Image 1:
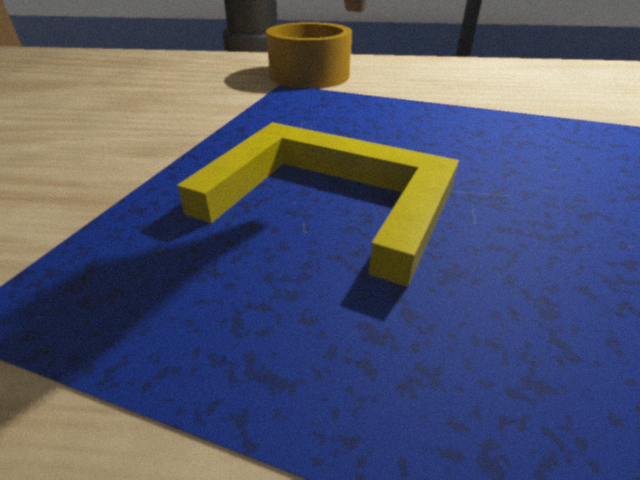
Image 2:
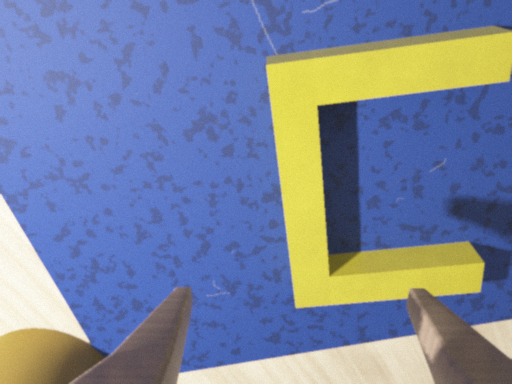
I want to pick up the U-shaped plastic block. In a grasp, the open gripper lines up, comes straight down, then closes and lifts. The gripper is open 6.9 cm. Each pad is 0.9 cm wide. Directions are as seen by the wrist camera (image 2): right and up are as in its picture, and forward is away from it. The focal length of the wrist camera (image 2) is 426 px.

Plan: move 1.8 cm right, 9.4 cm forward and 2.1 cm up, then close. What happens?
It's held firmly, and lifts cleanly.
